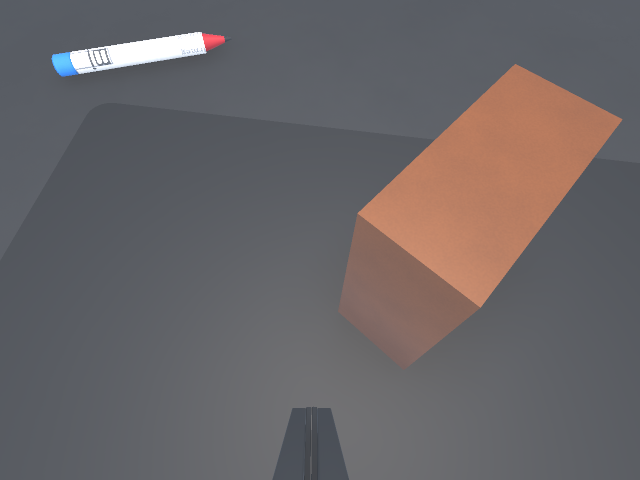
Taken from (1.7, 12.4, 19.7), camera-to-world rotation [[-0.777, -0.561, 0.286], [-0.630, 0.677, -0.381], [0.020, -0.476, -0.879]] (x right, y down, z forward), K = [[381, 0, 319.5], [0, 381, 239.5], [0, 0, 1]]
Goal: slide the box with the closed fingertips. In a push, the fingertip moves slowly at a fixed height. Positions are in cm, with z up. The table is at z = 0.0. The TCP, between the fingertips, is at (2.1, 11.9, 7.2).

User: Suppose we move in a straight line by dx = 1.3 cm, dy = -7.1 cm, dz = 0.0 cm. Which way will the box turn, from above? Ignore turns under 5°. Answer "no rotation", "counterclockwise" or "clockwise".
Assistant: clockwise
